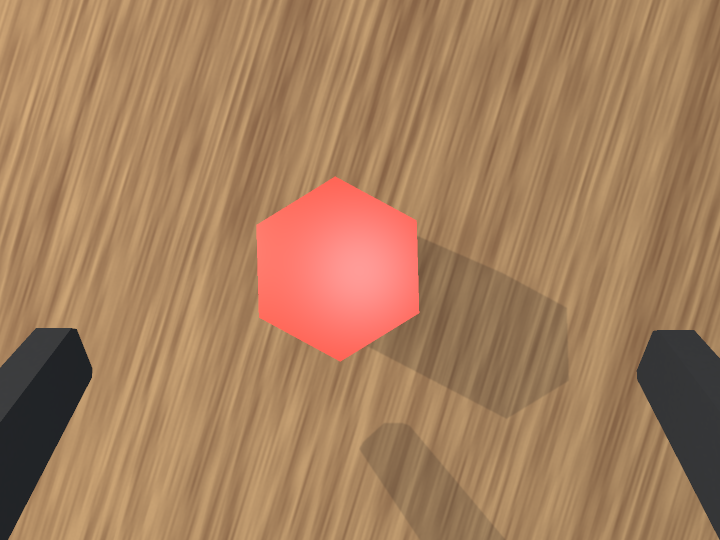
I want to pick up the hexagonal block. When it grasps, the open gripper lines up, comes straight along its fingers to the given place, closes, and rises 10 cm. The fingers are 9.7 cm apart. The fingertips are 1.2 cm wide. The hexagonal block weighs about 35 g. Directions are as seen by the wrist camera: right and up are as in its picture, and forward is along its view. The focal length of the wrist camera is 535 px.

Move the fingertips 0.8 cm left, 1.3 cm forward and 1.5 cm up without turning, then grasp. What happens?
It slips out as the fingers close.

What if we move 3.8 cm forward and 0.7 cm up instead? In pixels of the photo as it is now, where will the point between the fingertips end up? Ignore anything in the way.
(362, 299)

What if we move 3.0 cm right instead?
(537, 350)
